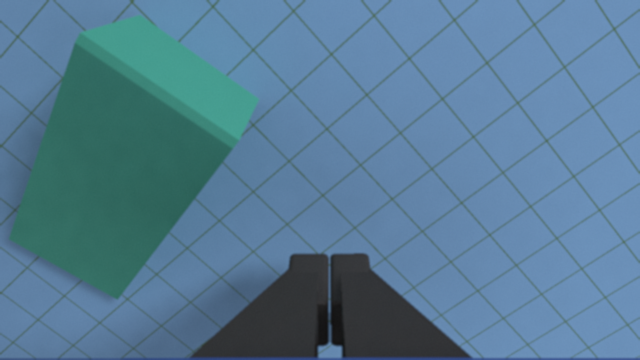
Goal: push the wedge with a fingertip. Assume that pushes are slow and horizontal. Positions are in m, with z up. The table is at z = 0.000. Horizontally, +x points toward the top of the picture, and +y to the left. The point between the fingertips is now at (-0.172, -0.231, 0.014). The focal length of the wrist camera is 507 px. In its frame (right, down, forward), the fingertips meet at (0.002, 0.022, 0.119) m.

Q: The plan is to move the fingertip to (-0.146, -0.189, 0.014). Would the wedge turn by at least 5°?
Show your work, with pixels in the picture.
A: The push goes from (329, 273) to (139, 171).
In the picture, it goes mostly left.
The center of mass is at (133, 156). Projected to the push's height, it's at (126, 163).
The push's line passes through the center of mass.
Pushing left, through the center of mass, slides it with almost no turn.
Answer: No
